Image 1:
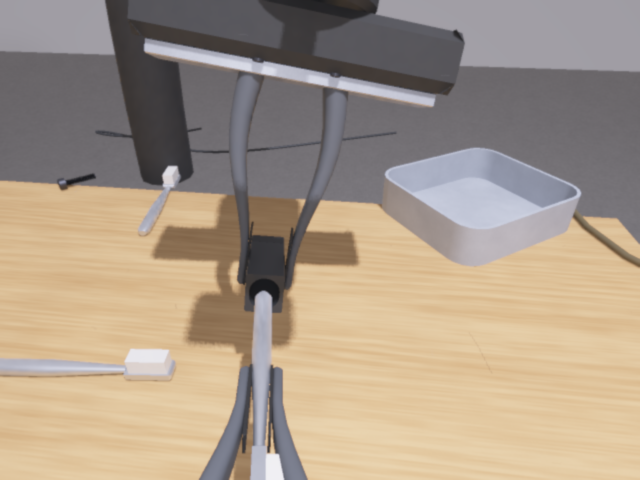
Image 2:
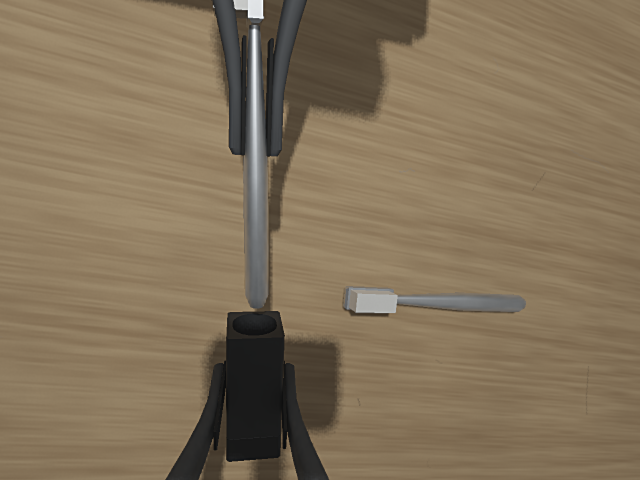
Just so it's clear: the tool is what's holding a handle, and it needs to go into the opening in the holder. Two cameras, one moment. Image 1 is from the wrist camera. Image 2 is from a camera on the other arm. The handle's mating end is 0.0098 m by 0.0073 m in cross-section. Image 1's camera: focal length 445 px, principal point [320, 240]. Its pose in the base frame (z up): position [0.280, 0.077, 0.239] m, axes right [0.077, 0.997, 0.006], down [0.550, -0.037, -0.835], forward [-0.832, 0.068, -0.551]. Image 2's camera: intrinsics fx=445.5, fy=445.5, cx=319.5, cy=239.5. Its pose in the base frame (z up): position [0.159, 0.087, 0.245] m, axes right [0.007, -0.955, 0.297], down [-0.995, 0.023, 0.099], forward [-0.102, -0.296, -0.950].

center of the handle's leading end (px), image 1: [263, 296]
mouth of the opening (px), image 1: [264, 294]
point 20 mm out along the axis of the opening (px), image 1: [262, 318]
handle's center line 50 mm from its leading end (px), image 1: [261, 375]
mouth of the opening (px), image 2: [254, 323]
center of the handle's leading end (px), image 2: [256, 305]
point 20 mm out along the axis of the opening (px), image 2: [255, 266]
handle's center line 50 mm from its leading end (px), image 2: [255, 145]
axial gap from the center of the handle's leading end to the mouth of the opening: 8 mm
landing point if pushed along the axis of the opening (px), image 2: [256, 328]
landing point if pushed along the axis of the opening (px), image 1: [264, 287]
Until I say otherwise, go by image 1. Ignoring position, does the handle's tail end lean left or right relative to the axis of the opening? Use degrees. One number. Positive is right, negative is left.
1
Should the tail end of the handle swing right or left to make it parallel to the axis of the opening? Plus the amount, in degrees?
left, 1 degree
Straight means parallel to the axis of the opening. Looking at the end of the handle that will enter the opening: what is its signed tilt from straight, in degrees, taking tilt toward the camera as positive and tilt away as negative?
2°
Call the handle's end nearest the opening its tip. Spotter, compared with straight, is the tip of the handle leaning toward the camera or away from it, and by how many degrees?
Toward the camera, 2°
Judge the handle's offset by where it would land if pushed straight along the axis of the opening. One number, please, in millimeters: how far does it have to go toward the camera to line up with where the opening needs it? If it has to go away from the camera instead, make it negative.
-4 mm
